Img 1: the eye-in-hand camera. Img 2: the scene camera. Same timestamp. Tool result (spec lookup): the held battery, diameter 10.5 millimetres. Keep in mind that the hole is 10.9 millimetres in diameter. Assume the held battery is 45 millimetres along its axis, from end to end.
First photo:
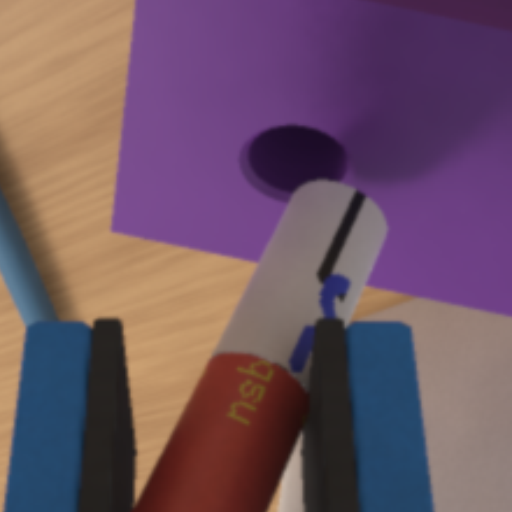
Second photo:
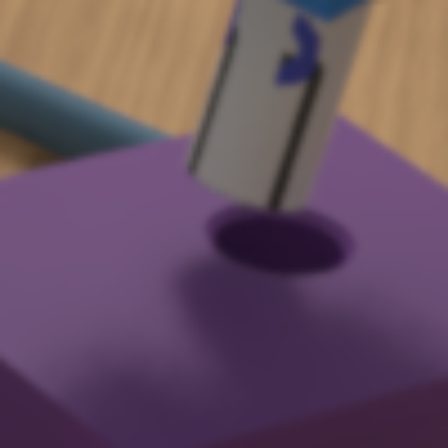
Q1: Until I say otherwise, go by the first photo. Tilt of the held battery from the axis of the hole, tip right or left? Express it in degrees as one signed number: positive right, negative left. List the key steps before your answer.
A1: Tip at (339, 215)
30 mm back along its center line: (228, 451)
If it were straight, that would be at (307, 474)
The difference has a component of 81.6 px left
At about 11.36 px/mm, that's 81.6 / 11.36 = 7.2 mm
Its back end leans asin(7.2 / 30) = 14° that way, so its tip points right
So: 14
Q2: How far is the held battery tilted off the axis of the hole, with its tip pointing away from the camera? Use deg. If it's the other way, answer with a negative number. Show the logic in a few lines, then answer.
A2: If it were straight, the held battery would be seen about 50° from end-on
It's seen about 50° from end-on
Its back end leans 50 - 50 = 0°
So: 0
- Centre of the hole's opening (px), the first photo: (296, 166)
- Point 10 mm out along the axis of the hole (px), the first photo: (285, 238)
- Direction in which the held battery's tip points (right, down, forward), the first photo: [0.39, -0.69, 0.61]
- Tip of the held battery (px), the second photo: (245, 187)
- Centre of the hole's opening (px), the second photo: (280, 238)
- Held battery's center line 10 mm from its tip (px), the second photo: (283, 70)
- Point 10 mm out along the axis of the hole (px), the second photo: (297, 126)
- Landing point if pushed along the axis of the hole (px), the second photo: (235, 253)
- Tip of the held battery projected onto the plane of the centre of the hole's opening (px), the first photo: (344, 172)
